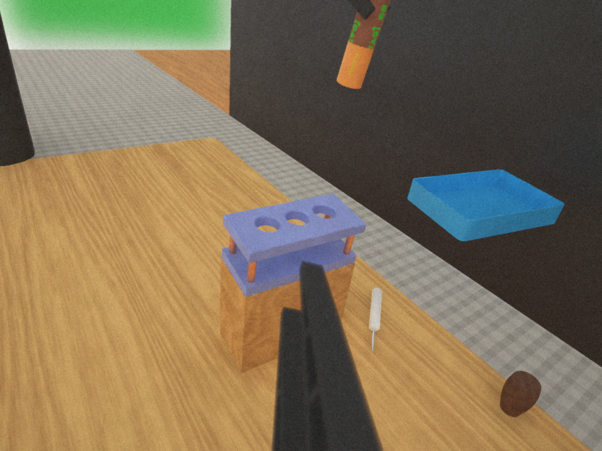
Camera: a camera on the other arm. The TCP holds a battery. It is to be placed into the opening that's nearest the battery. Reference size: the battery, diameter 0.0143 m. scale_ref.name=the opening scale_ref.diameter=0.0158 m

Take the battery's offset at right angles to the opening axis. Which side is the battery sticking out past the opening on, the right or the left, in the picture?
left
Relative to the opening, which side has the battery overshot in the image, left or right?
Left
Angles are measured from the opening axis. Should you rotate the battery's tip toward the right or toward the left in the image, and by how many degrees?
Toward the right, 5°
